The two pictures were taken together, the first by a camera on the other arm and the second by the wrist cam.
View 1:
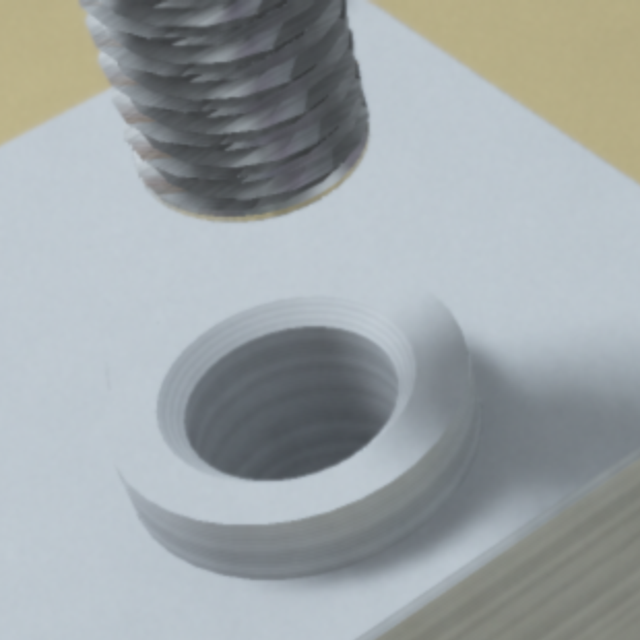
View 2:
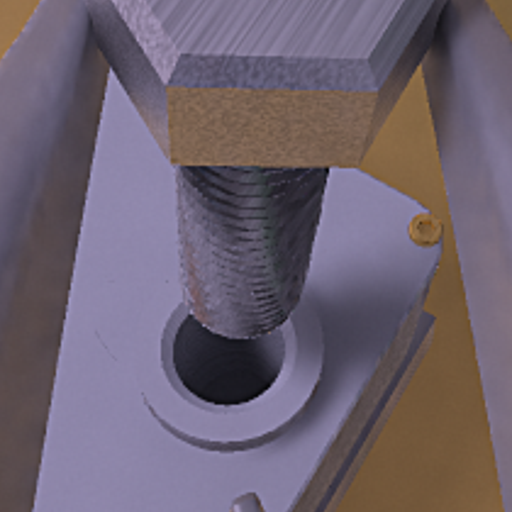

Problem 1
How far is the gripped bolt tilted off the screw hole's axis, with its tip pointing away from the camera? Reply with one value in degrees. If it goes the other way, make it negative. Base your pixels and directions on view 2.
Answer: 1
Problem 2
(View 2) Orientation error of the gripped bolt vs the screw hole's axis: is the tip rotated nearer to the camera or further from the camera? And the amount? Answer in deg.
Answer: 1° further
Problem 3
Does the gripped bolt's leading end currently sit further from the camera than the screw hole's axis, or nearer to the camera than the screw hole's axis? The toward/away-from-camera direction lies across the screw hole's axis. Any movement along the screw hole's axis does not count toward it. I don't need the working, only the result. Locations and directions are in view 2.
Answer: further
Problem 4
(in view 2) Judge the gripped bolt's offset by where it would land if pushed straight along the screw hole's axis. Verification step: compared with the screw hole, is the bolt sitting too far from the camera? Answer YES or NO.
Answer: YES
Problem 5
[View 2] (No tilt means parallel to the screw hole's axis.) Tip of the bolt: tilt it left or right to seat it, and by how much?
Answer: Right by 3°
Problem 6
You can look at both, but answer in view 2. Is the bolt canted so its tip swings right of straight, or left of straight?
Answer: Left
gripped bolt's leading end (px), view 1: (255,149)
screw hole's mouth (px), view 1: (286,385)
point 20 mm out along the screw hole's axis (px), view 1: (226,215)
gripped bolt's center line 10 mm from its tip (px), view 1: (227,46)
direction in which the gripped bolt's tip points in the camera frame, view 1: [0.06, 0.61, 0.79]
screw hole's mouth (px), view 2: (228,346)
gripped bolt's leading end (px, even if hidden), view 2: (241,282)
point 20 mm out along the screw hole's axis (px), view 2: (224,308)
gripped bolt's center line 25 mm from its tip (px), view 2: (247,219)
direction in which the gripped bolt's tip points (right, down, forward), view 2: [-0.11, 0.44, 0.89]
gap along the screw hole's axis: 25.2 mm
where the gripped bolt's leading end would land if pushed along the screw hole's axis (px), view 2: (245,332)
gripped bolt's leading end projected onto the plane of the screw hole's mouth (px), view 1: (326,371)
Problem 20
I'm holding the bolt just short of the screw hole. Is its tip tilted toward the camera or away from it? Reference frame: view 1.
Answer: Away from the camera.
